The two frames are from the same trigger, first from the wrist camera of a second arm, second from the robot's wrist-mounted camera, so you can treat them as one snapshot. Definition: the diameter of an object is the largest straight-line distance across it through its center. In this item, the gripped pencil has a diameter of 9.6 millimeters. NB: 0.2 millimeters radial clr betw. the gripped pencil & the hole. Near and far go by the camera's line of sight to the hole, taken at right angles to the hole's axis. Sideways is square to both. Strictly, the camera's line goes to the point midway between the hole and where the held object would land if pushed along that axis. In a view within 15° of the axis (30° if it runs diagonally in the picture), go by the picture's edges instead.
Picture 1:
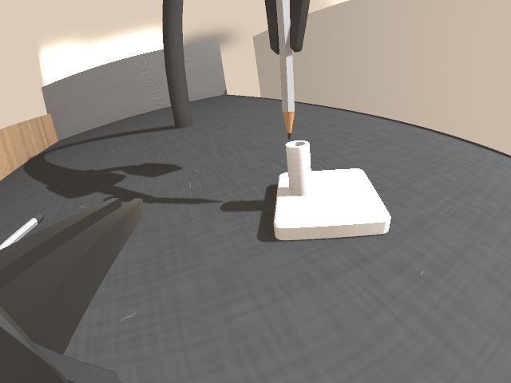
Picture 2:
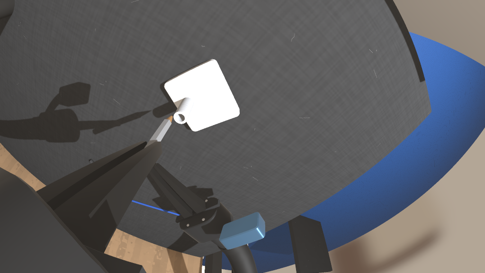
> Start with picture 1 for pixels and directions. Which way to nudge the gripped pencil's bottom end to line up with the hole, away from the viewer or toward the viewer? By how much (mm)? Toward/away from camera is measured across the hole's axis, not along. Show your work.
Picture 1: leading end at (289, 139), hole at (297, 143)
Picture 2: leading end at (172, 114), hole at (180, 117)
Let g be the gap along the axis, d the offset away from picture 1's camera, and s the offset to the right in picture 1
s ≈ -5.3 mm
In picture 1 it looks 3.2 mm out along the axis: 0.96 g + 0.29 d = 3.2
In picture 2 it looks -9.1 mm across the axis (right is positive): -0.82 d + 0.58 s = -9.1
Solving: g = 1.1 mm, d = 7.3 mm
Answer: 7.3 mm toward
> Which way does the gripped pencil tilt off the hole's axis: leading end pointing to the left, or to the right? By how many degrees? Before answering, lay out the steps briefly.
Leading end at (289, 139)
50 mm back along its center line: (286, 67)
If it were straight, that would be at (281, 66)
The difference has a component of 5.0 px to the right
At about 1.53 px/mm, that's 5.0 / 1.53 = 3.3 mm
Its rear end leans asin(3.3 / 50) = 4° that way, so its leading end points to the left
Answer: 4° left
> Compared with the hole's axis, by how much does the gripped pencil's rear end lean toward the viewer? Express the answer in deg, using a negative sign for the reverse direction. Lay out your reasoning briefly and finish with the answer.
If it were straight, the gripped pencil would be seen about 74° from end-on
It's seen about 80° from end-on
Its rear end leans 80 - 74 = 6° away from the viewer, so its leading end points toward the viewer
Answer: -6
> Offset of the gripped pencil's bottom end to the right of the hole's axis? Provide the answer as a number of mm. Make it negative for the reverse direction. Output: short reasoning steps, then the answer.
Leading end at (289, 139), hole at (297, 143)
Gap along the axis ≈ 1.1 mm
Pushed straight in, it lands at (289, 141)
Its miss has a component of 7.8 px to the left
Scale that way ≈ 1.48 px/mm
Offset = 7.8 / 1.48 = 5.3 mm
Answer: -5.3
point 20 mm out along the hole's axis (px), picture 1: (294, 114)
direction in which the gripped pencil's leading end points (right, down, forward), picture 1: [0.05, 0.93, 0.36]
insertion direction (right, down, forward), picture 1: [0.13, 0.89, 0.44]
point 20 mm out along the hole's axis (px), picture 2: (175, 128)
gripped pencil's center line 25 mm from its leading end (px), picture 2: (165, 125)
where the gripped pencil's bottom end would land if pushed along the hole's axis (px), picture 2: (173, 114)
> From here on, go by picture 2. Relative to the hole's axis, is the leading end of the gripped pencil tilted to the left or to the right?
right
